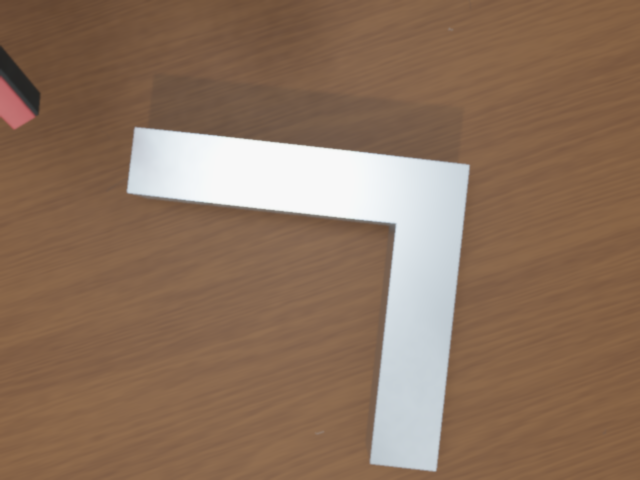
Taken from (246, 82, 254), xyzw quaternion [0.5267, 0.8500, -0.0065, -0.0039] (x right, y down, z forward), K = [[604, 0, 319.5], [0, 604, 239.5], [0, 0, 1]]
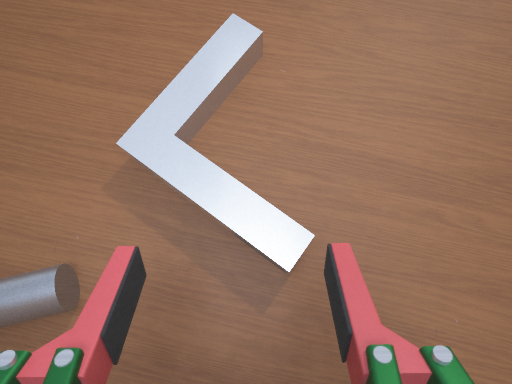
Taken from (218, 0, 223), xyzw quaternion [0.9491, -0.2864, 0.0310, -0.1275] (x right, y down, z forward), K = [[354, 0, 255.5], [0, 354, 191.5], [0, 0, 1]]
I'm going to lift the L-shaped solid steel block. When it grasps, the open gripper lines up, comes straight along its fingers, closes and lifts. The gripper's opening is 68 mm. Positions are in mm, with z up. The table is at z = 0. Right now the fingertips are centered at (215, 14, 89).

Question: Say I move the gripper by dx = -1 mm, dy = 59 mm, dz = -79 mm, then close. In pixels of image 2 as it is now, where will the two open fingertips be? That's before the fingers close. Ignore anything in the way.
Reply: (137, 190) and (246, 188)

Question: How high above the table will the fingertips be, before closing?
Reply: 10 mm

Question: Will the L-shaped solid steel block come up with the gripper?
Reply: No.

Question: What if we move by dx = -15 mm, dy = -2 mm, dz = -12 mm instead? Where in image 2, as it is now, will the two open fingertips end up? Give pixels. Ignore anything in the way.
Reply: (121, 288) and (291, 286)

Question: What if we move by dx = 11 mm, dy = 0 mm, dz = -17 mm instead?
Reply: (178, 249) and (339, 247)

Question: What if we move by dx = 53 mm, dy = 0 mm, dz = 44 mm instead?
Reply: (259, 141) and (511, 136)
